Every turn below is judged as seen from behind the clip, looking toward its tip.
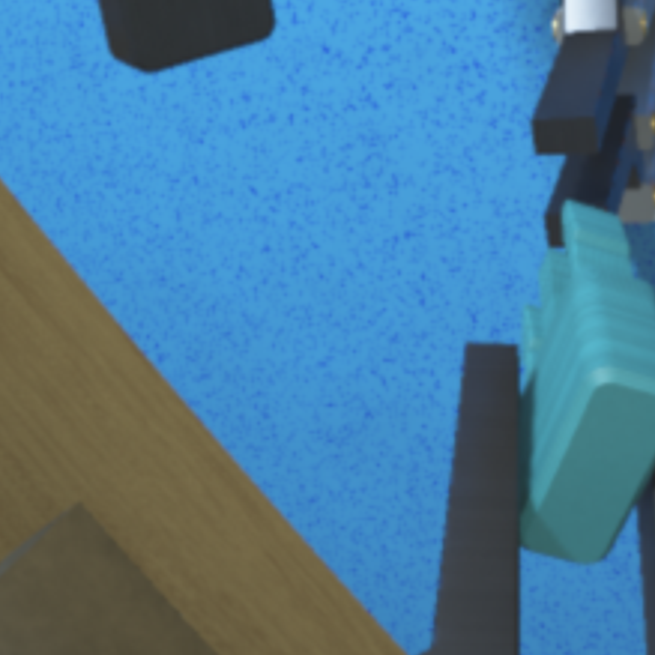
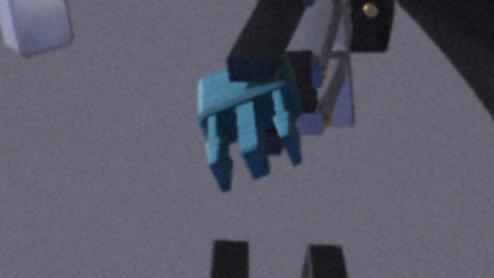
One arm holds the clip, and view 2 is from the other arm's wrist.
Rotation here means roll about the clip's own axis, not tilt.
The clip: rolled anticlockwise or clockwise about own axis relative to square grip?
clockwise
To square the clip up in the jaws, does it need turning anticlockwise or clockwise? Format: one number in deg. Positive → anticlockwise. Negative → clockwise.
15
